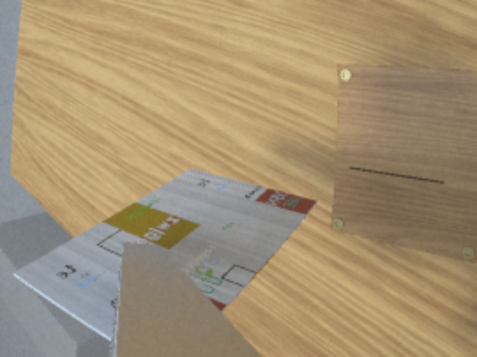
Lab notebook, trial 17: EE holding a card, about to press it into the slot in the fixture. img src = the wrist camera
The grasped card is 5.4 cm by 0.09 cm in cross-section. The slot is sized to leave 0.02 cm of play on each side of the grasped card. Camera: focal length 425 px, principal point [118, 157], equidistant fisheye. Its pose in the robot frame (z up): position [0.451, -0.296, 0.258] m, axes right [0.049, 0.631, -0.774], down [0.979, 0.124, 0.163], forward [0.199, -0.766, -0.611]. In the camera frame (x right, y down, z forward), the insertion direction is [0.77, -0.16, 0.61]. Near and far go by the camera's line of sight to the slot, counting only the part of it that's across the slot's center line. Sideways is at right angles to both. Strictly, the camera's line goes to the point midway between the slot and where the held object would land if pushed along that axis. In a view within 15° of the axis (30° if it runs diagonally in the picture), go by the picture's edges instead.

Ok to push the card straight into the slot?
Not yet. Swing the card's tail end 10.9 degrees up in the image, pivoting on its tip. Twist it 5.7 degrees counterclockwise, as seen from its tail end. Shift the card 27.4 mm down in the image and 21.5 mm closer to the camera. Then push it straight in.

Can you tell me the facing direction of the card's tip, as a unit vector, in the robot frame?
[-0.16, -0.10, -0.98]

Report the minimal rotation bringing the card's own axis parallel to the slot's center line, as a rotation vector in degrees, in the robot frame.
[6, -9, 0]

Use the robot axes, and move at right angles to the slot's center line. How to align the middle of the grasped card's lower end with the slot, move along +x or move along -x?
+x

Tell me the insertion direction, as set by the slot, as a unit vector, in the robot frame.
[0.00, 0.00, -1.00]

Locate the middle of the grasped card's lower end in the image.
[249, 184]

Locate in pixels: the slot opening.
[395, 174]

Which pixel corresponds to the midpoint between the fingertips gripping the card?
[138, 264]

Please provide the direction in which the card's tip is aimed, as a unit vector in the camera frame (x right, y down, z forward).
[0.69, -0.33, 0.64]

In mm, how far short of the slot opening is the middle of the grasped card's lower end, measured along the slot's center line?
Can't tell exactly from this far: roughly 80 to 104 mm. A closer look would settle it.

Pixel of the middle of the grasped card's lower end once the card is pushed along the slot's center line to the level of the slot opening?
[339, 148]

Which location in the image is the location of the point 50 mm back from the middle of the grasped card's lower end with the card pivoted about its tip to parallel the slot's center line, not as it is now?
[153, 220]
